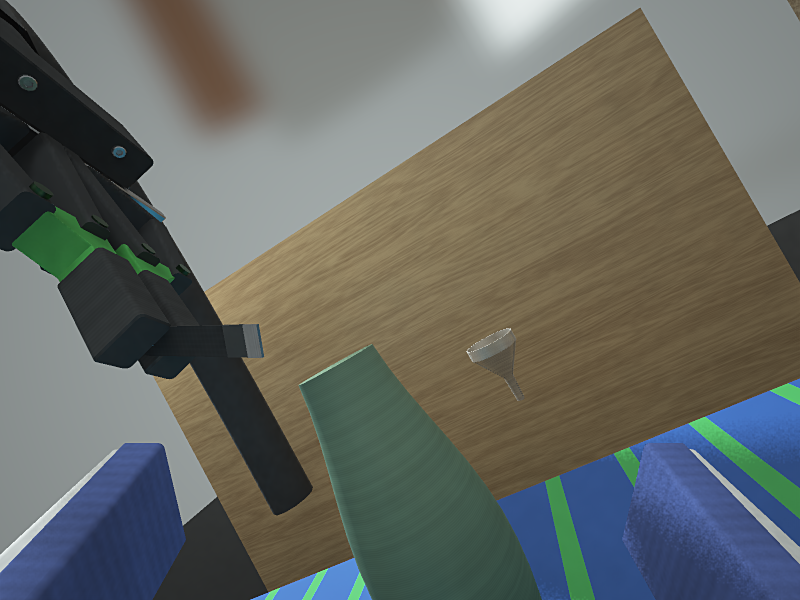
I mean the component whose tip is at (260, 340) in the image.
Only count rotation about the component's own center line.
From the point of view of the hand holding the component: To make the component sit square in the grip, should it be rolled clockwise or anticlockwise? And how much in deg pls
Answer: Anticlockwise, 31°

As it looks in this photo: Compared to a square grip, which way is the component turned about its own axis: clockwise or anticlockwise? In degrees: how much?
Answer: Anticlockwise, 31°

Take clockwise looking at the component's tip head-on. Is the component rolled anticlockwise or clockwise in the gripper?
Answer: Anticlockwise

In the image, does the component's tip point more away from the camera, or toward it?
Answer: Toward

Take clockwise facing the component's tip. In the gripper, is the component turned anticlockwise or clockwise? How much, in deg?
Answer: Anticlockwise, 31°
